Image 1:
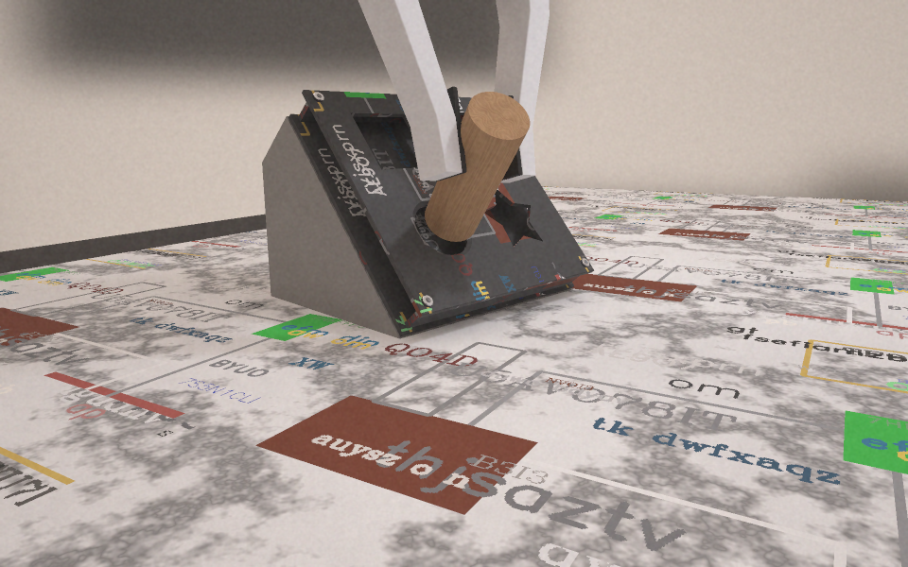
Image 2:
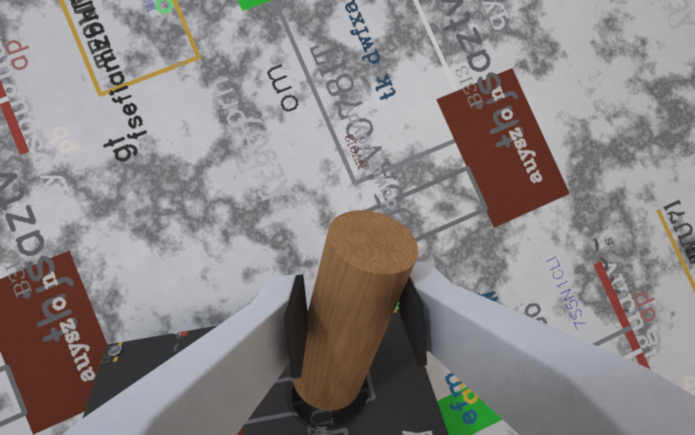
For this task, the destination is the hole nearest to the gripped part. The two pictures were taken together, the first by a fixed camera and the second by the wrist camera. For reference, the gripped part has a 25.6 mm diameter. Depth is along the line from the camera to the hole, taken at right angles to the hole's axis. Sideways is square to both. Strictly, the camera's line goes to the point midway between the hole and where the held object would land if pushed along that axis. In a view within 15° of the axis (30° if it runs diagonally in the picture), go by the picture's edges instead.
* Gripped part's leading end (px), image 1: (450, 219)
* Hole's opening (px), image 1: (442, 228)
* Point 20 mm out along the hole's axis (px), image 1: (465, 203)
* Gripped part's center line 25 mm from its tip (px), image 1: (466, 186)
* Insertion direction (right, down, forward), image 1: [-0.53, 0.52, 0.67]
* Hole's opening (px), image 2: (329, 387)
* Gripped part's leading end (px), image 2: (327, 376)
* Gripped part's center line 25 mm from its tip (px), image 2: (341, 336)
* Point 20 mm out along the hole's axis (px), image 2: (323, 355)
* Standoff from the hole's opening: 7.1 mm
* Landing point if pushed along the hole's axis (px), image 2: (329, 387)
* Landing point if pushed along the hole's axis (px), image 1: (443, 228)
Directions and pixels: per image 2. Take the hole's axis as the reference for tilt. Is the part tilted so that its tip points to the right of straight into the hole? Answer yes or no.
no
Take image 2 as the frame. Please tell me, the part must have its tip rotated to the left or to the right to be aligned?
To the right.
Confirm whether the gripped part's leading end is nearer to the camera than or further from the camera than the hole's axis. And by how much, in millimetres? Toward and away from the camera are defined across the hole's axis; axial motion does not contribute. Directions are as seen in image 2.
0.0 mm
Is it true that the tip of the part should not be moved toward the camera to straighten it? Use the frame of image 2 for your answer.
No
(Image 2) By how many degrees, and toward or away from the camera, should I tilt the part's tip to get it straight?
5 degrees, toward the camera.
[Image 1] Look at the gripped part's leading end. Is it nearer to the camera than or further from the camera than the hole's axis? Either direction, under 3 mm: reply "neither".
neither
